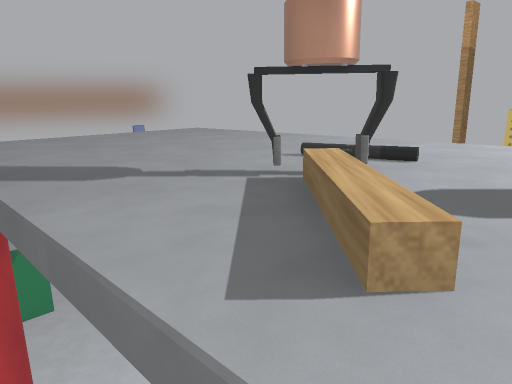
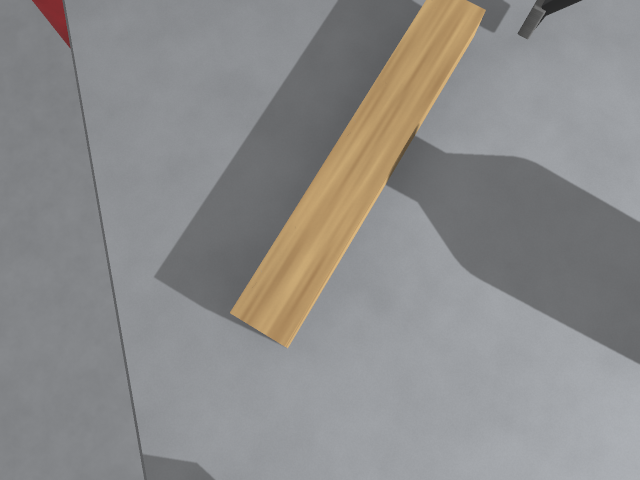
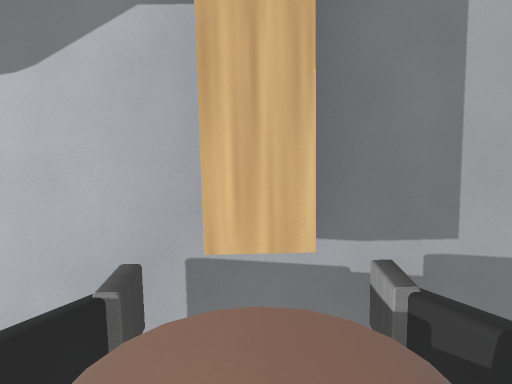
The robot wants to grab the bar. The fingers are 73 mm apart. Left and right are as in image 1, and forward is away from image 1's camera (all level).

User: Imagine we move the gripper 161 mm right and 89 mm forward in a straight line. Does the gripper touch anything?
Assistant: Yes.
